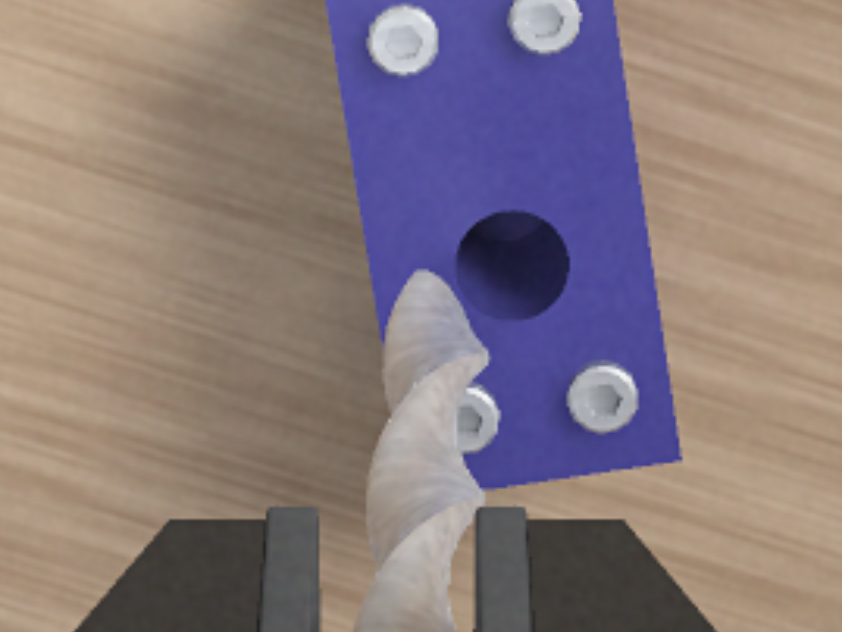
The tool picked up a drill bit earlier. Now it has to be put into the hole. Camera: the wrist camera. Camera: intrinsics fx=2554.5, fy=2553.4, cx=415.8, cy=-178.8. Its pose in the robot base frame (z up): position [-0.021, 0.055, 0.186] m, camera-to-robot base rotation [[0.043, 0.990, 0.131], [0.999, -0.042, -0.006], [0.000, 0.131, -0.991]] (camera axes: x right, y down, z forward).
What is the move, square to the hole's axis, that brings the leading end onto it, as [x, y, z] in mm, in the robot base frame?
[-0.4, 4.9, 0.0]

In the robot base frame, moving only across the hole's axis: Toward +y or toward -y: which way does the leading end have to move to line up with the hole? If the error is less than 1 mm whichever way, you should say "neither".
+y

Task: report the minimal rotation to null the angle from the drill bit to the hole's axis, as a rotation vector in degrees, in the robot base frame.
[-3, -8, 0]

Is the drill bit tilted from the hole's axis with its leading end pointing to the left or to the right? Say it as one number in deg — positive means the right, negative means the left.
+3

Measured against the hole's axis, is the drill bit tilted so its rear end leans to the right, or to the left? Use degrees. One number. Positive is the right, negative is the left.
-3

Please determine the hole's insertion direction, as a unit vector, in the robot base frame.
[0.00, 0.00, -1.00]

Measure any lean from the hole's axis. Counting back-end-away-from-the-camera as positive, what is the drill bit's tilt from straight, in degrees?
8 degrees

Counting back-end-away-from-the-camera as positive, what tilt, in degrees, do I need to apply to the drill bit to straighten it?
-8 degrees

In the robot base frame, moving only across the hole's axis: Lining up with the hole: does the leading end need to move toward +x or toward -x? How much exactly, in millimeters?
0 mm

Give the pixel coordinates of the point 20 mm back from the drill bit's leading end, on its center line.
(427, 475)

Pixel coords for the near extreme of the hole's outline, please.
(508, 210)

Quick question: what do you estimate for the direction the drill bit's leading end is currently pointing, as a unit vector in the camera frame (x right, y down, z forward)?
[0.04, -0.27, 0.96]

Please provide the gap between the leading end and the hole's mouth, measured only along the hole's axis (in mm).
8

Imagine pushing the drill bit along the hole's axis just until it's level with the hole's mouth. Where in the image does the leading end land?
(438, 275)

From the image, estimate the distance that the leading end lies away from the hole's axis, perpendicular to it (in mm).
5
